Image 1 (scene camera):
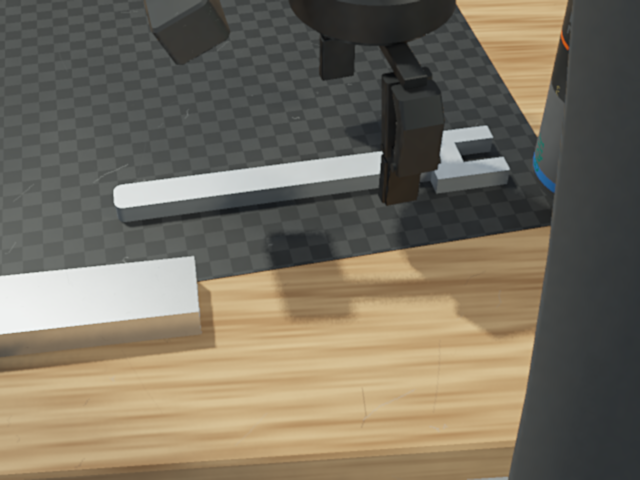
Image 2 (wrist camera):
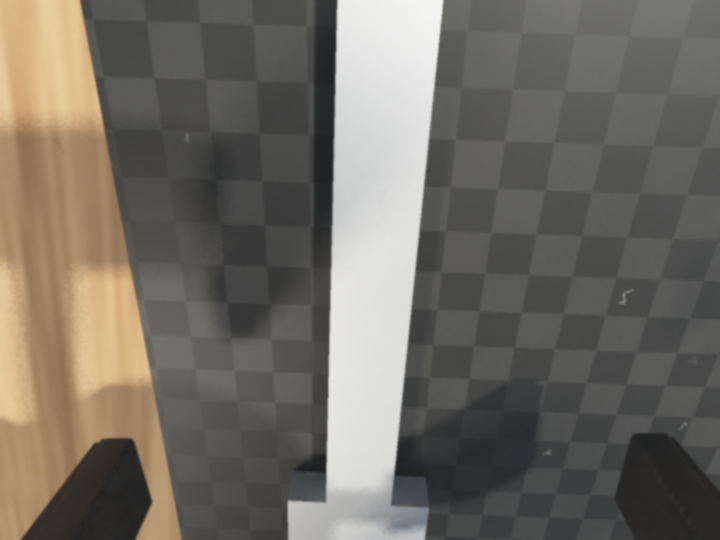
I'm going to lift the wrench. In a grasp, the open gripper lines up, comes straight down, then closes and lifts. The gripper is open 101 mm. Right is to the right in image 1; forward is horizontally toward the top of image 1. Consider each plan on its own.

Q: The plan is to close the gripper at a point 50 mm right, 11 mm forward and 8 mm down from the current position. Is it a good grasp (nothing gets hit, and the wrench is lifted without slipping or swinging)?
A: No

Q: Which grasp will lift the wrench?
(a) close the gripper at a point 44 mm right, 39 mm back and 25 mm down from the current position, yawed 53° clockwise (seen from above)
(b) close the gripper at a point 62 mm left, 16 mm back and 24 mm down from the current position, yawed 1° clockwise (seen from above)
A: (b)

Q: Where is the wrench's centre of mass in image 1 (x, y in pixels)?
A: (329, 176)

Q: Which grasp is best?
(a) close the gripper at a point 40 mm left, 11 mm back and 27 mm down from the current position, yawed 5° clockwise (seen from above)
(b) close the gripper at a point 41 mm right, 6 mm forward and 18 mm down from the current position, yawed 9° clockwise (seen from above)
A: (a)
